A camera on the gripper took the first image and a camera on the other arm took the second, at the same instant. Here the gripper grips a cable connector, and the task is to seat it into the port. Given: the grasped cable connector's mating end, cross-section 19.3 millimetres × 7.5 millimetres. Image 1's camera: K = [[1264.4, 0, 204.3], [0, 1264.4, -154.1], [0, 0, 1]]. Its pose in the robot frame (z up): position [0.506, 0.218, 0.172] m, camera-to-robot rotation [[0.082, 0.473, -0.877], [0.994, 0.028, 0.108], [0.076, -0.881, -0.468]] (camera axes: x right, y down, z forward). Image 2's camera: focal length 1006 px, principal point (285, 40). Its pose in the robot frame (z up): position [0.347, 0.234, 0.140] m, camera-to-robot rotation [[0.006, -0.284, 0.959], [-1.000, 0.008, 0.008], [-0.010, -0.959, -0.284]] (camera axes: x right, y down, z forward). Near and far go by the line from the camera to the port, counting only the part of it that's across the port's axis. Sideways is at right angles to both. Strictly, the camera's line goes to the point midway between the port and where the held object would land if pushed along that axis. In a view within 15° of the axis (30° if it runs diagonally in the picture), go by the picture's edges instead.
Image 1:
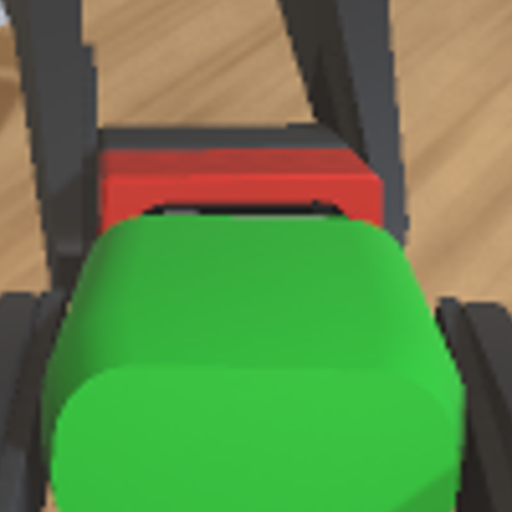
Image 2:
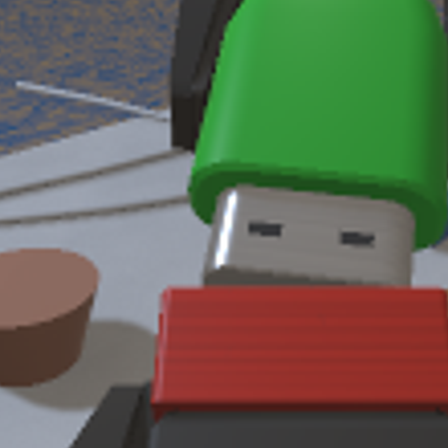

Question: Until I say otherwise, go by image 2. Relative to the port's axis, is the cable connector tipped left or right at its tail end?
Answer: right
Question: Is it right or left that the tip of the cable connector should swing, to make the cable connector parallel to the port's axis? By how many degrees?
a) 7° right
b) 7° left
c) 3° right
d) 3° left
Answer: a
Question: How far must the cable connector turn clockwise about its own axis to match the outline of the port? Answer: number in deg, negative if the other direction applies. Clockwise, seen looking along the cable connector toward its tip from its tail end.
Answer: 0
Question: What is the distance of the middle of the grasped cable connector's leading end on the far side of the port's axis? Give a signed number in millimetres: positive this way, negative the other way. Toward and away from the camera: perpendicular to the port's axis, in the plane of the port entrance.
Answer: 0.0
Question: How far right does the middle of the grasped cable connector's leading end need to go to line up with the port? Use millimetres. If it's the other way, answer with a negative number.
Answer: -0.1
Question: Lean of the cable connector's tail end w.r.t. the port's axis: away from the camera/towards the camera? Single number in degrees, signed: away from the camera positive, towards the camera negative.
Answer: 1
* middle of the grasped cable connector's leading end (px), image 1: (245, 258)
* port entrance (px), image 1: (242, 249)
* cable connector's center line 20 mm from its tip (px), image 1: (249, 349)
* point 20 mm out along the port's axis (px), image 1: (281, 334)
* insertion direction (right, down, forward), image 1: [-0.11, 0.02, 0.99]
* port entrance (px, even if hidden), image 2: (303, 321)
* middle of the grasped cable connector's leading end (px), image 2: (304, 298)
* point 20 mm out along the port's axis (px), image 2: (301, 146)
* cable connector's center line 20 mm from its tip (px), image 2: (326, 130)
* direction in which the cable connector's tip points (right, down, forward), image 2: [-0.13, 0.71, -0.70]
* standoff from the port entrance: 2.4 mm
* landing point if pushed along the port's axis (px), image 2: (305, 321)
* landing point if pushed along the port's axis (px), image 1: (241, 249)
